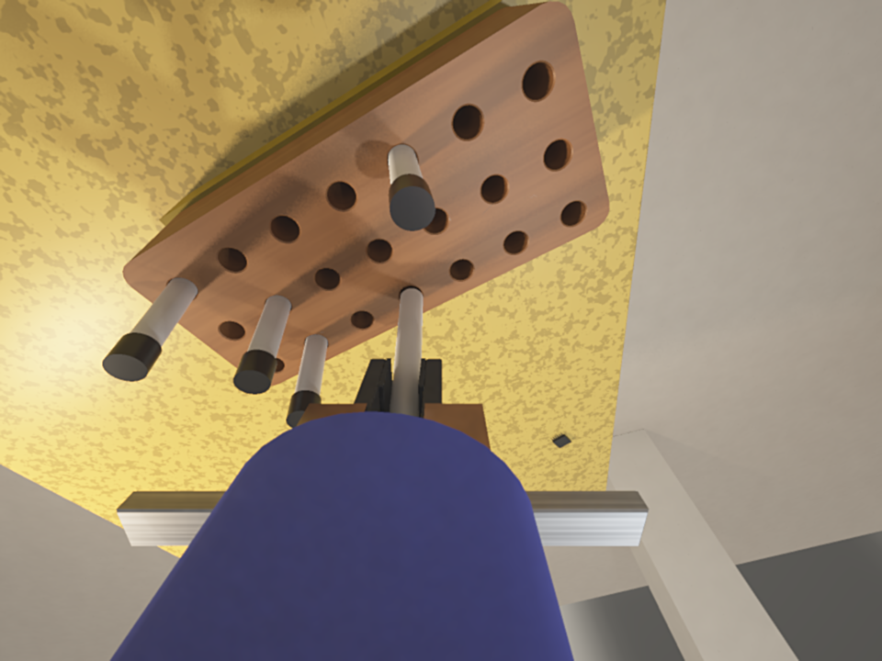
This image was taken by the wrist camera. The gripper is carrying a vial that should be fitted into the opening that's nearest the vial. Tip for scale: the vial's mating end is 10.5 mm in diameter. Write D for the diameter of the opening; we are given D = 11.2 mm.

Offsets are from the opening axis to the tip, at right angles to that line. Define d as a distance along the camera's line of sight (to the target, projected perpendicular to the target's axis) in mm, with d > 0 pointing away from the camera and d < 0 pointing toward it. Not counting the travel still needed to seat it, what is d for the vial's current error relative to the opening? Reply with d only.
-1
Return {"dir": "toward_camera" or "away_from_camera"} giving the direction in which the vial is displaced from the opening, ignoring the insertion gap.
{"dir": "toward_camera"}
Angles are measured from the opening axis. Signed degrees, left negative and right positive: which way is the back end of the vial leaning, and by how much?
-6.8°
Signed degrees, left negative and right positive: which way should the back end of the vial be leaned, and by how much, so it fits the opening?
+6.8°
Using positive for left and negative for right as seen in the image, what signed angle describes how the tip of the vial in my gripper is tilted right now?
-6.8°
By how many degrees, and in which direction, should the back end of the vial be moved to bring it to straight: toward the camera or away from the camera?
3.0°, toward the camera
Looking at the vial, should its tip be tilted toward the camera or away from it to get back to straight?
away
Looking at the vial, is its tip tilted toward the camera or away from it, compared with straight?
toward
